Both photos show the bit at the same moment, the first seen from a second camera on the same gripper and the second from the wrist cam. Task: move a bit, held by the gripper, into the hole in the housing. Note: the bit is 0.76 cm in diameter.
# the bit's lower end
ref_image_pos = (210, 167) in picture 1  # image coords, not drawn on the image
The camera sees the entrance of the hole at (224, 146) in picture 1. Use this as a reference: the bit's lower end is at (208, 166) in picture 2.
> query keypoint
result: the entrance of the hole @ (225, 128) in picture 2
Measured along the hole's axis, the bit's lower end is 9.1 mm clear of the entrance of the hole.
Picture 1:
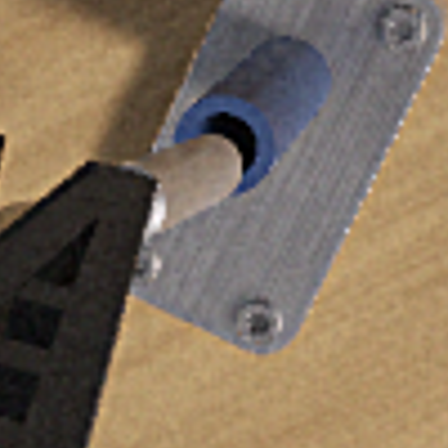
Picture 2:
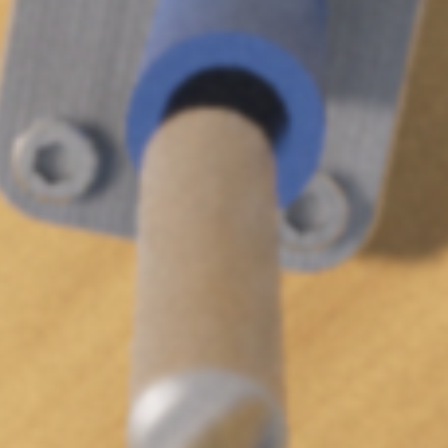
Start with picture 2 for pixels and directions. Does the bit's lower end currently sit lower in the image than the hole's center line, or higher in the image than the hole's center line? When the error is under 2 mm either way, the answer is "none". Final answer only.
none

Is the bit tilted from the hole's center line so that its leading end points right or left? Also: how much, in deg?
Left, 2°

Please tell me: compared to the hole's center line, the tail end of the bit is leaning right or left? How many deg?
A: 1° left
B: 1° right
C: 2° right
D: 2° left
C

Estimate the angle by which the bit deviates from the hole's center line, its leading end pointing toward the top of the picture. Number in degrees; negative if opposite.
8

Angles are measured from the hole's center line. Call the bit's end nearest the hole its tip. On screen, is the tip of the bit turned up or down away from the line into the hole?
up

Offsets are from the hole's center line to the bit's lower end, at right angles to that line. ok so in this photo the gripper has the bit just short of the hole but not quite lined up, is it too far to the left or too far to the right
too far to the left

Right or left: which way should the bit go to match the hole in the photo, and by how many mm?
Right, 0.6 mm
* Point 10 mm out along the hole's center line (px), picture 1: (203, 167)
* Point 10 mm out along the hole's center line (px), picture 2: (219, 170)
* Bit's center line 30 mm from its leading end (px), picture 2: (208, 407)
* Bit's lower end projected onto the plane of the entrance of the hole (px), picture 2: (214, 128)
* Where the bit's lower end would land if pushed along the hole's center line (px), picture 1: (229, 147)
